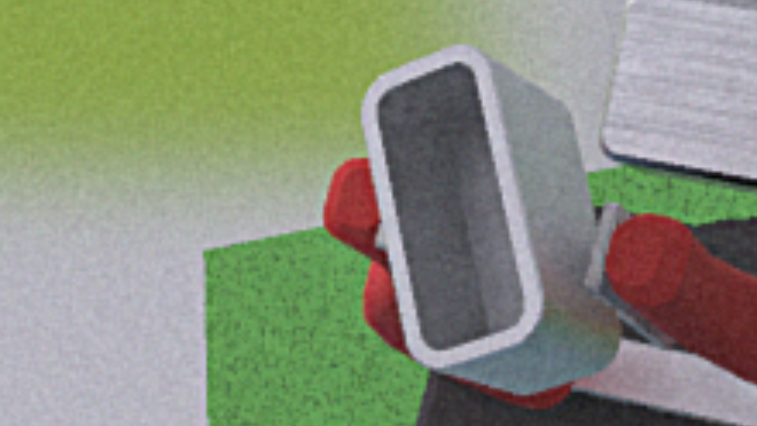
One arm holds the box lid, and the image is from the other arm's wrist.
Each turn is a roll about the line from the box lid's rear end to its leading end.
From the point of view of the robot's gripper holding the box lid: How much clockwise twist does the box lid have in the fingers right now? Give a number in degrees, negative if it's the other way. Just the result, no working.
28

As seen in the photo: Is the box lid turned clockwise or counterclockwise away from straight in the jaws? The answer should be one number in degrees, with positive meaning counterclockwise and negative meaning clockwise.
28

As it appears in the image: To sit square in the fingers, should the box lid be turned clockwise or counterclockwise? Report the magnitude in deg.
clockwise, 28°

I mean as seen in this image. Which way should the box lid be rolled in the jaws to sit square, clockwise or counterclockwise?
clockwise
